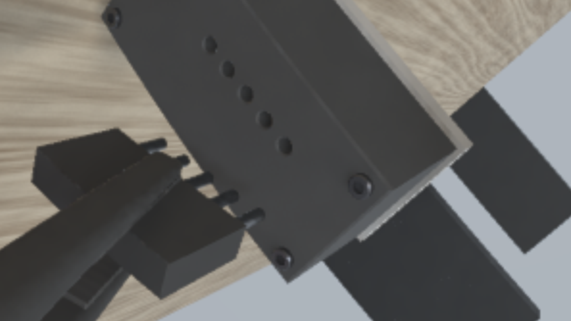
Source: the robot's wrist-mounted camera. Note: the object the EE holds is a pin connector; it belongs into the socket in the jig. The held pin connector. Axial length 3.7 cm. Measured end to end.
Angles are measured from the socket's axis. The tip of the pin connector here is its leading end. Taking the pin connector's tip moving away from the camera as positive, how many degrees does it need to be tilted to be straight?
-2°
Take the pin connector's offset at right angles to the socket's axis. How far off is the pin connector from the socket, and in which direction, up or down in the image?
16.0 mm down
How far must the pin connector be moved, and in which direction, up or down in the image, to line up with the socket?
16.0 mm up
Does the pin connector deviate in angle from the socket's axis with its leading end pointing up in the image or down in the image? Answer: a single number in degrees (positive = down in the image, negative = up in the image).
1
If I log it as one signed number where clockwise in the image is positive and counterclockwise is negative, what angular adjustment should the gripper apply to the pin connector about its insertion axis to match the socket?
22°
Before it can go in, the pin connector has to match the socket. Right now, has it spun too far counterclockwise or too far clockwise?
counterclockwise
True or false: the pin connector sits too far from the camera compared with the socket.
True
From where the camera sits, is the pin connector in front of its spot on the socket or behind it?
behind
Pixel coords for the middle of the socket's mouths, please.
[245, 94]
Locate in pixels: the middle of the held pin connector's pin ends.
[208, 177]
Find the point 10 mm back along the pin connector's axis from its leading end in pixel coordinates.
[181, 187]
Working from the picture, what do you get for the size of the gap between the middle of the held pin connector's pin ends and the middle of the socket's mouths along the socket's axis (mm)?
12.2
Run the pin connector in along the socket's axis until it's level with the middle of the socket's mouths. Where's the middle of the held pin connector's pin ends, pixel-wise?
[240, 165]
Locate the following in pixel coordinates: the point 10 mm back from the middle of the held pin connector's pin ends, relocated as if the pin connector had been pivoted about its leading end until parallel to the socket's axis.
[180, 189]
